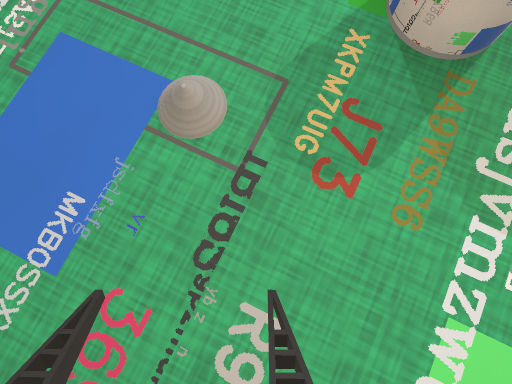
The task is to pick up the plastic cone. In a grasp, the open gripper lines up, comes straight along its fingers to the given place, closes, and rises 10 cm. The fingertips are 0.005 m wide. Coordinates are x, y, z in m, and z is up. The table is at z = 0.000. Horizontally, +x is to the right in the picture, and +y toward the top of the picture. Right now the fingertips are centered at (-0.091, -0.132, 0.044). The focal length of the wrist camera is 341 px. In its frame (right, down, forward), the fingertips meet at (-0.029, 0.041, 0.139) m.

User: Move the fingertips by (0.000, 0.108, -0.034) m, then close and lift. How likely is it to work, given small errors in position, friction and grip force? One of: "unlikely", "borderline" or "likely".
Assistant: unlikely

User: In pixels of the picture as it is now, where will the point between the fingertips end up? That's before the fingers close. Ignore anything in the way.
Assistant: (207, 96)
